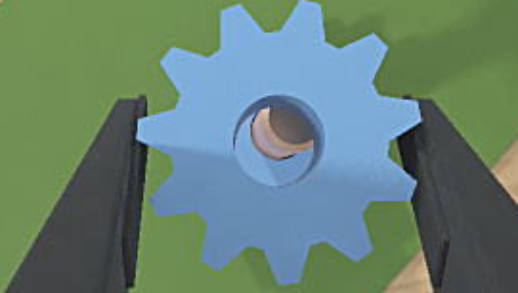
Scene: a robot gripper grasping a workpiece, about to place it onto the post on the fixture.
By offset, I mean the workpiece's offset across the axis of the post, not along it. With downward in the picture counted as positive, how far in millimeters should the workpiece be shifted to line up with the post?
-5.4 mm
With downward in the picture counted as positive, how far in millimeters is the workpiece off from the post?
+5.4 mm
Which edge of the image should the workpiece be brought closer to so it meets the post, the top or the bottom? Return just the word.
top
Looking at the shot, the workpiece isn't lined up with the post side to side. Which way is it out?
Left
